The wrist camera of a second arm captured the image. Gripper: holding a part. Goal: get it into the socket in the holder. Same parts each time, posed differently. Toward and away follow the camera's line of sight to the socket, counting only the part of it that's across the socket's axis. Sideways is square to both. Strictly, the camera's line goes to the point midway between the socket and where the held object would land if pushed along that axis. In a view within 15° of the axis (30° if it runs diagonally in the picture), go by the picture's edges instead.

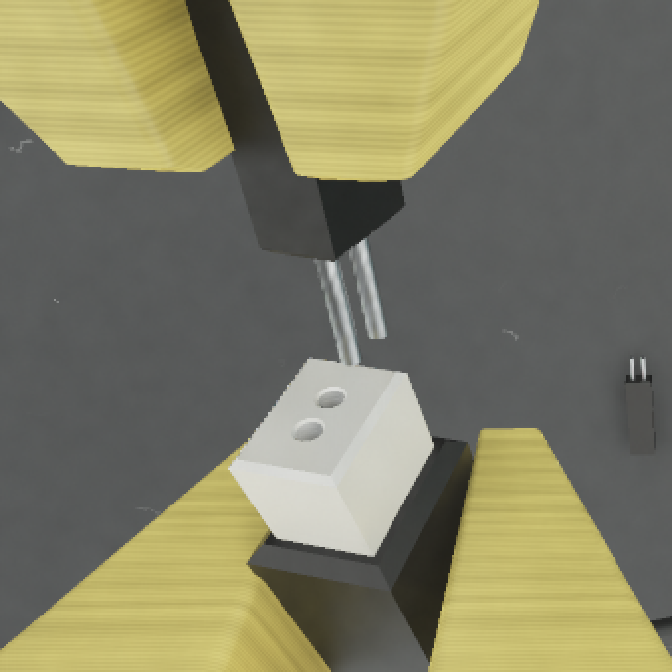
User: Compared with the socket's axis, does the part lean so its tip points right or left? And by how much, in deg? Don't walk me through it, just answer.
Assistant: Left, 8.0°

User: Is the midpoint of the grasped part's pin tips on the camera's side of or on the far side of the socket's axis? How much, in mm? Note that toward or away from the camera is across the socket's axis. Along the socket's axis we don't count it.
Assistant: Camera's side, 3.5 mm

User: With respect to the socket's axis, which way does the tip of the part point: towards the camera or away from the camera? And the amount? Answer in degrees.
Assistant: Towards, 8.6°

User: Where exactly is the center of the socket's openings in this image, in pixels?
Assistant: (319, 413)

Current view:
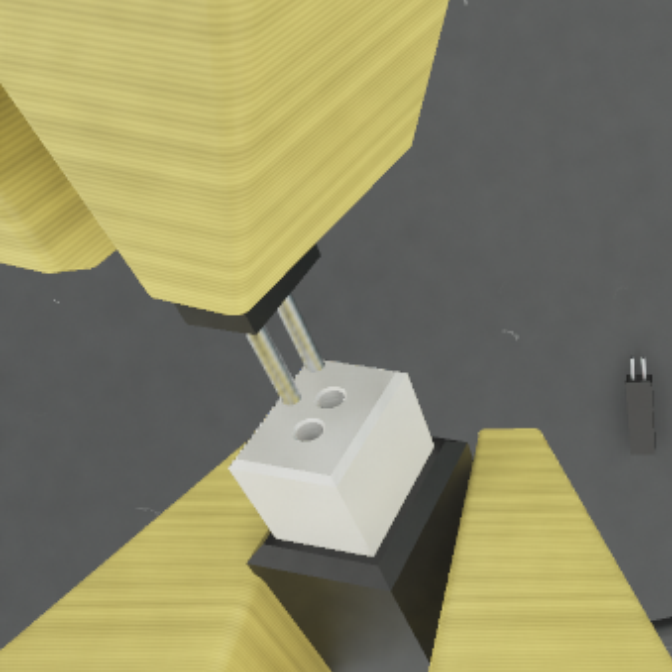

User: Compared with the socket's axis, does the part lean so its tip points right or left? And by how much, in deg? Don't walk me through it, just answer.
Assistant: 0.0°

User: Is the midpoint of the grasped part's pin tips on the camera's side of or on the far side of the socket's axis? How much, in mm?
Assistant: 0.0 mm

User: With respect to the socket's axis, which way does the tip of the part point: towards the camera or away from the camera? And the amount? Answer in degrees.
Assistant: 0.0°

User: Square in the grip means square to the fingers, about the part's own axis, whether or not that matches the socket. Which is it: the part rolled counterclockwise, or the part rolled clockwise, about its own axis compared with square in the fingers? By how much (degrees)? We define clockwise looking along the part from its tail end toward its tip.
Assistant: Counterclockwise, 5.0°

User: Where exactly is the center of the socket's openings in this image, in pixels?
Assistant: (319, 413)

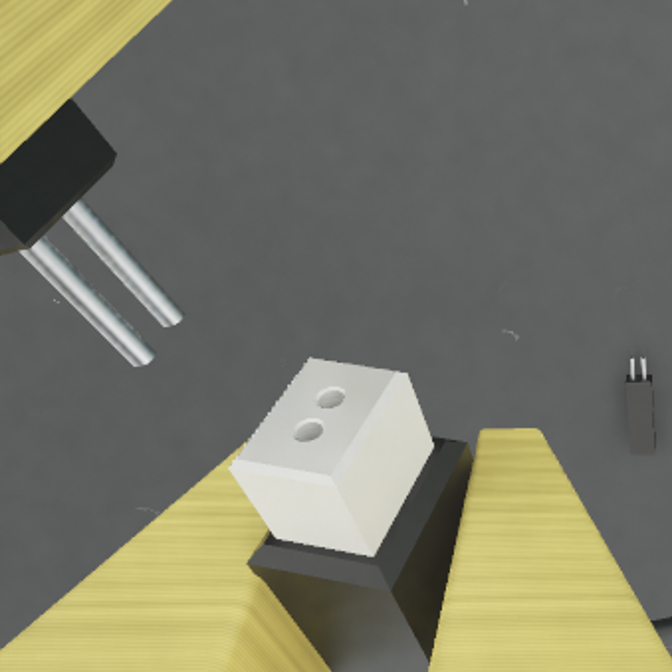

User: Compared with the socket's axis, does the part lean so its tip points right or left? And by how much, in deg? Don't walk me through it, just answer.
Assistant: Right, 10.2°

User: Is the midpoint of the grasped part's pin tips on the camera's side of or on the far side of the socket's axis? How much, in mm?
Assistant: Camera's side, 4.3 mm

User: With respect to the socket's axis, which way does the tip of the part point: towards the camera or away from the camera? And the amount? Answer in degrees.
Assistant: Towards, 11.6°

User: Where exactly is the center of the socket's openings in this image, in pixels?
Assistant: (319, 413)

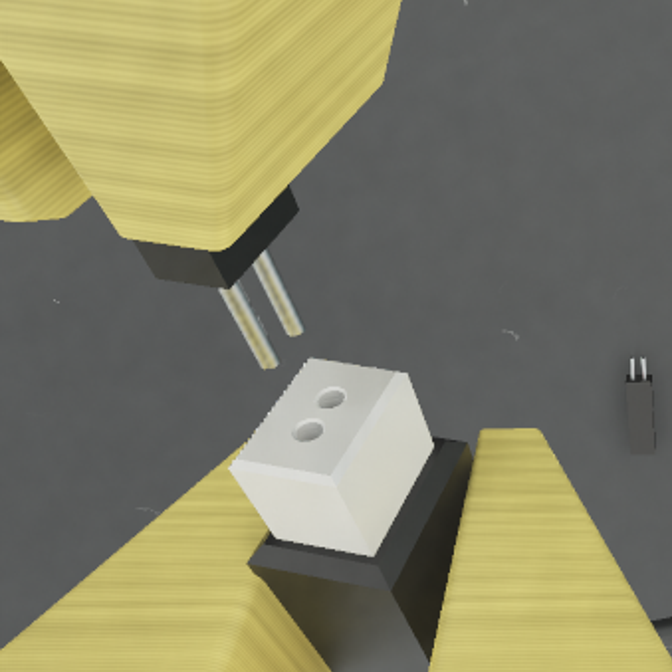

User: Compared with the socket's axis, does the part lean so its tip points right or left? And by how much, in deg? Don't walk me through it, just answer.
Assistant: 0.0°

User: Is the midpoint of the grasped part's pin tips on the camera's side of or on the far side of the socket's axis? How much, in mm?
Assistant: Far side, 0.1 mm

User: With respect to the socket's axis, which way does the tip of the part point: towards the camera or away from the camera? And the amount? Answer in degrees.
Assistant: 0.0°

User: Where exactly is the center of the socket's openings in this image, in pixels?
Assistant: (319, 413)

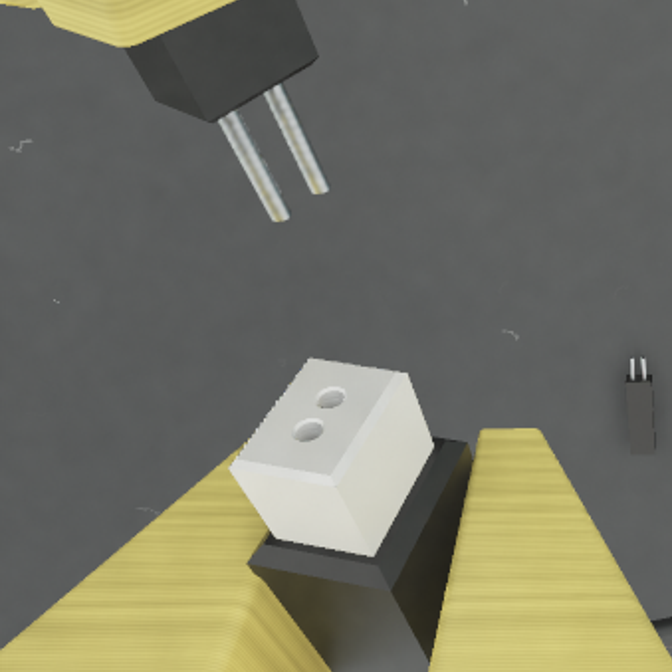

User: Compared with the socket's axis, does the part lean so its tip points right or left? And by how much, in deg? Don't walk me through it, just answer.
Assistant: Right, 3.8°

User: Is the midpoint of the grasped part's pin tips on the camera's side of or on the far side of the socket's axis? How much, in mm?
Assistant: Far side, 3.0 mm

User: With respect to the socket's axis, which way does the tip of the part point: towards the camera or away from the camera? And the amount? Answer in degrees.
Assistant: Towards, 0.1°

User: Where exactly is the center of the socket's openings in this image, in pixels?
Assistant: (319, 413)

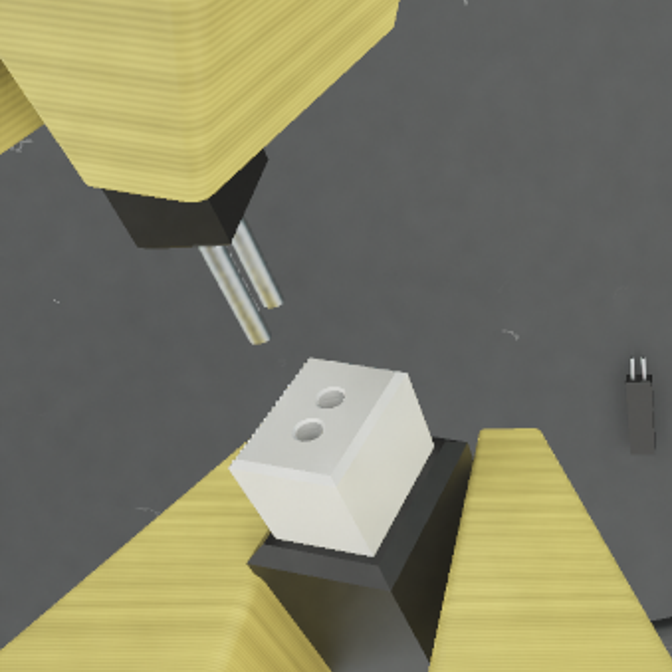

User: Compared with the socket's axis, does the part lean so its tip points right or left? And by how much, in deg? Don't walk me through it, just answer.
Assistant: 0.0°

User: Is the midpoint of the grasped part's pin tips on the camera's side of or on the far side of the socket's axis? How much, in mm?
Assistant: Camera's side, 2.1 mm

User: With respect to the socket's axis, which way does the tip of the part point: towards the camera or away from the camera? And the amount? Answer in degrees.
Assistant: 0.0°

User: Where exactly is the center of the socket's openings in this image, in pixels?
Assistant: (319, 413)

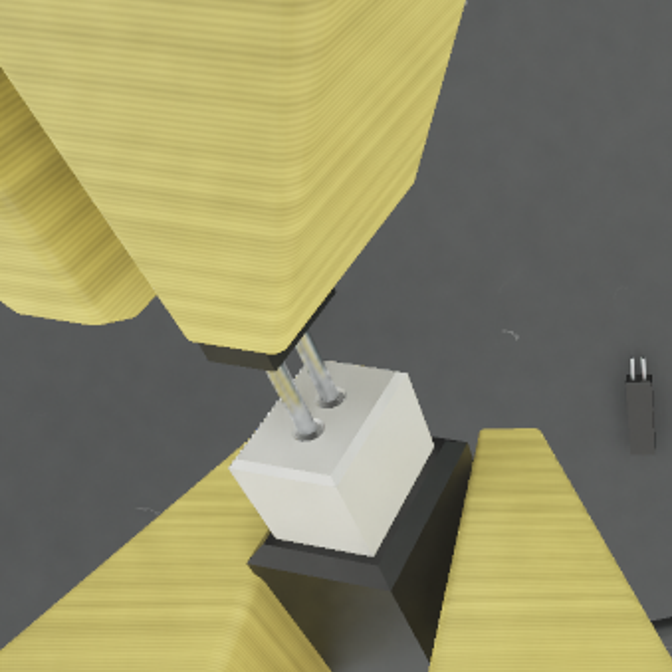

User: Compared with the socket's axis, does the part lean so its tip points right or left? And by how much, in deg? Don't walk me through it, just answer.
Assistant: 0.0°

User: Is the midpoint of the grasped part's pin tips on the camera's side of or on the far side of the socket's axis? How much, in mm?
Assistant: 0.0 mm

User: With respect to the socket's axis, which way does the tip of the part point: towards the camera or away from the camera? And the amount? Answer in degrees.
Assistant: 0.0°

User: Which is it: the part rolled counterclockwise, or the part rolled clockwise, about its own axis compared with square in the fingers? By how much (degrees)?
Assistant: 0.0°

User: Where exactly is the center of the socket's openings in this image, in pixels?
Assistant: (319, 413)

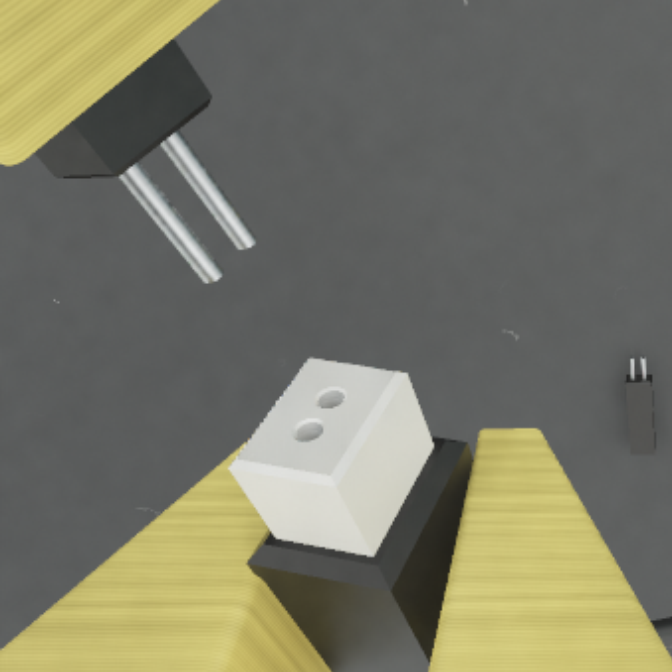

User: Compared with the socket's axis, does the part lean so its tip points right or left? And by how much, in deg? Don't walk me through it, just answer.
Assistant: Right, 9.6°

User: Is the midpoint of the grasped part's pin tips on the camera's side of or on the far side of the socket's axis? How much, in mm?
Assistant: Far side, 0.9 mm

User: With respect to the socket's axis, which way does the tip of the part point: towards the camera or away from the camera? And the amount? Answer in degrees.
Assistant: Towards, 9.3°

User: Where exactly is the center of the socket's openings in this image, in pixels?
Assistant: (319, 413)
